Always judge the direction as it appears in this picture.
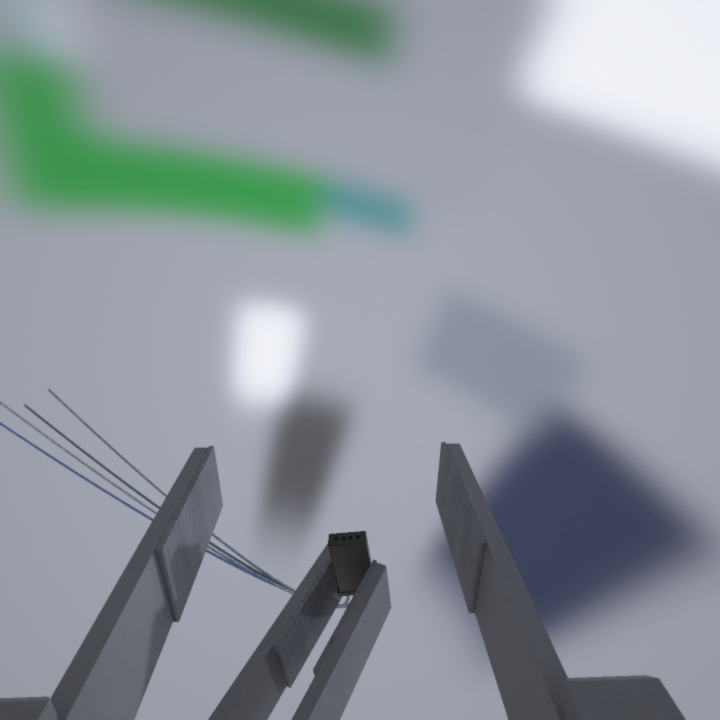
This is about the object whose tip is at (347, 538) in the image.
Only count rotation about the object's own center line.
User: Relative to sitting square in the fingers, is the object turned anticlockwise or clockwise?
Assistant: anticlockwise
